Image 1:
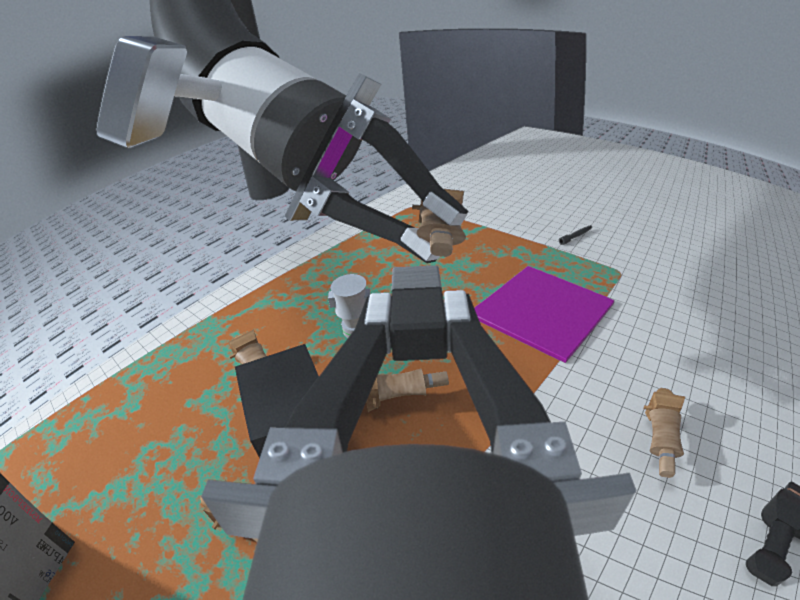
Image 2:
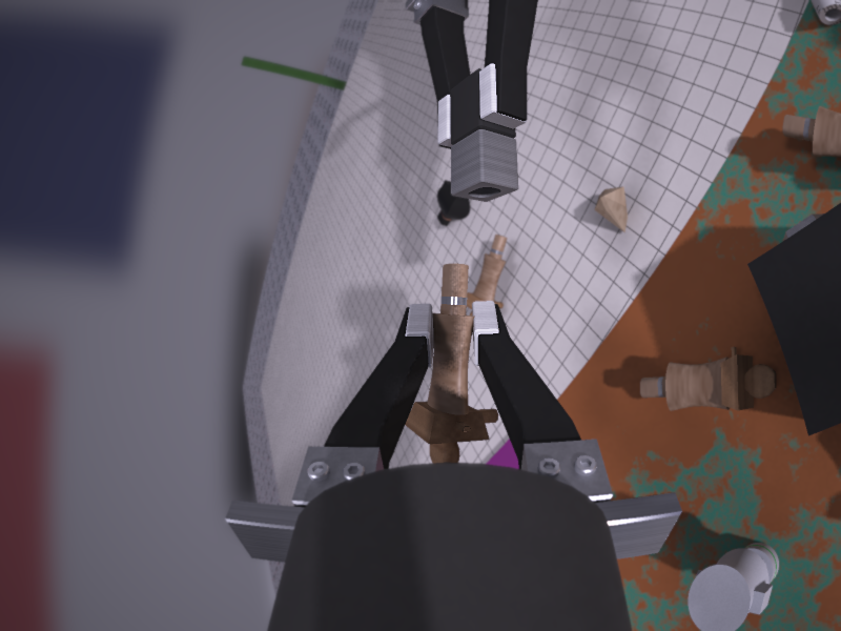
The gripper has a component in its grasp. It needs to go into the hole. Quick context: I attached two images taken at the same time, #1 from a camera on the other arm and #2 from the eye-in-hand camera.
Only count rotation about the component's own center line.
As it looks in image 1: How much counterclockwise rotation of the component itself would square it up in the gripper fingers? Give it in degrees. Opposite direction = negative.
-26
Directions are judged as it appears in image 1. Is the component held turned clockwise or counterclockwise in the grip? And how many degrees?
26 deg counterclockwise
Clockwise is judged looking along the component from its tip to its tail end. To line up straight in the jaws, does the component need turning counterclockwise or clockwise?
clockwise
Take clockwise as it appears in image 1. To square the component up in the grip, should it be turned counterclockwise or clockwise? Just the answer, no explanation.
clockwise
